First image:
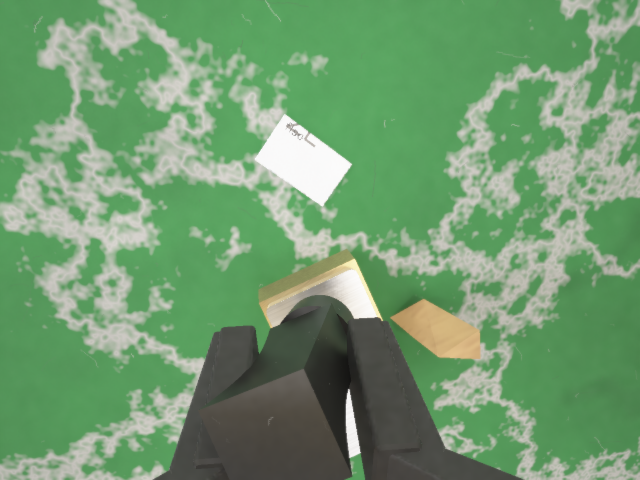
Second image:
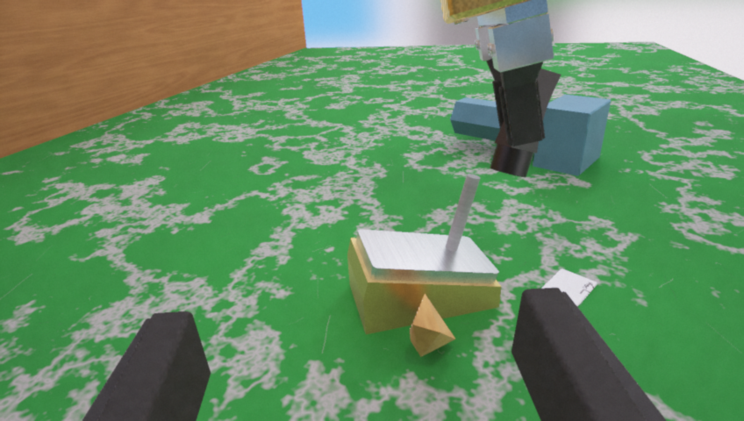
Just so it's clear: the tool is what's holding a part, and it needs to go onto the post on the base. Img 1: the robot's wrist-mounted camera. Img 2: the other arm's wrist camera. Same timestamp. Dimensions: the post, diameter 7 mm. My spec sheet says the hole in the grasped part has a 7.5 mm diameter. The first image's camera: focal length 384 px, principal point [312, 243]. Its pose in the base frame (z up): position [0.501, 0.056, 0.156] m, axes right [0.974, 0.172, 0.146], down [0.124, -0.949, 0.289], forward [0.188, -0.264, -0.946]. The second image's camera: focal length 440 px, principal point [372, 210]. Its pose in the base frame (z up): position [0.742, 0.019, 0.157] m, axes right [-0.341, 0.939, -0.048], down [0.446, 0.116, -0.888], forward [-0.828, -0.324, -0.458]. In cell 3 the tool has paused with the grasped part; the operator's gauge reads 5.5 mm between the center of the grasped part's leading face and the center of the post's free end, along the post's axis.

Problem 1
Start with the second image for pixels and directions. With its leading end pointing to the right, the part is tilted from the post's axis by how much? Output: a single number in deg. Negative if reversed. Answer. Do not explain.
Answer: +1.8

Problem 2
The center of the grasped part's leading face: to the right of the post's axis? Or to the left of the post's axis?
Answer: Right

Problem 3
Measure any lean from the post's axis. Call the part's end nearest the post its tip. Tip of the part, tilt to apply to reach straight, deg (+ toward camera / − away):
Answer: -10.6°

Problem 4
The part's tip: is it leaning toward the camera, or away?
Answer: toward
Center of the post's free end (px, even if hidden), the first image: [328, 380]
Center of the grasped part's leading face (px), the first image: [320, 329]
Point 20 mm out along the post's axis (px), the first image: [335, 417]
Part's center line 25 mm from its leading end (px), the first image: [305, 366]
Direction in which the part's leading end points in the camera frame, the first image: [0.14, -0.07, 0.99]
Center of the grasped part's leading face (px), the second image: [507, 172]
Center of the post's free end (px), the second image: [473, 176]
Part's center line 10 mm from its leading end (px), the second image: [513, 153]
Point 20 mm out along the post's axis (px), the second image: [485, 138]
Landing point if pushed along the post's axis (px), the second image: [504, 182]
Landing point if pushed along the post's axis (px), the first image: [319, 323]
